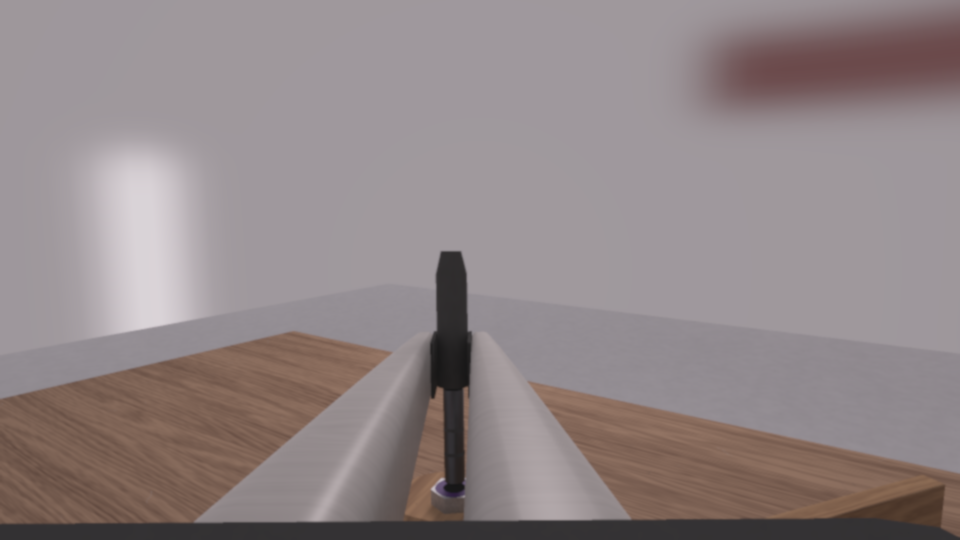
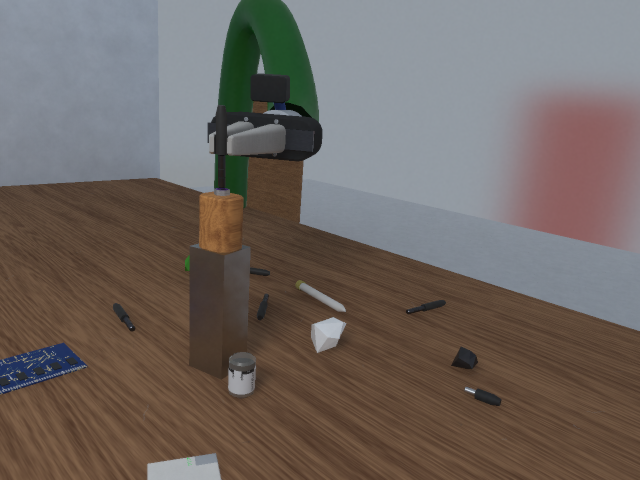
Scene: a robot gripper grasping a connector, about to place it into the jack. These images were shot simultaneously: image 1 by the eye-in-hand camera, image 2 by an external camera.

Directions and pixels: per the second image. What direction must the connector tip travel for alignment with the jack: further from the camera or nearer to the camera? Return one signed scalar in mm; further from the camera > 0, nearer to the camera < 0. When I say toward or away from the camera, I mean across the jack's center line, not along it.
0

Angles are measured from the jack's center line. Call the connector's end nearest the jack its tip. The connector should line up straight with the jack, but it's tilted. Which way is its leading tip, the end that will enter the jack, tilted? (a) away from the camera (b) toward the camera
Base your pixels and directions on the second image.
a
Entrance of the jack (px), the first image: (454, 487)
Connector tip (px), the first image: (454, 483)
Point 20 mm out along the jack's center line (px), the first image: (453, 425)
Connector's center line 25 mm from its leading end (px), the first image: (453, 401)
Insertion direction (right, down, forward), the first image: [0.01, 0.99, 0.14]
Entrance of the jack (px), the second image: (221, 189)
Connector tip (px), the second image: (221, 187)
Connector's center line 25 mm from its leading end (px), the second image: (221, 159)
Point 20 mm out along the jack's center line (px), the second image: (222, 166)
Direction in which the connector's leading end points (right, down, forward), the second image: [-0.07, 0.93, 0.36]
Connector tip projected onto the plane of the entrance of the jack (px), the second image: (221, 189)
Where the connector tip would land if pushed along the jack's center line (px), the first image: (454, 487)
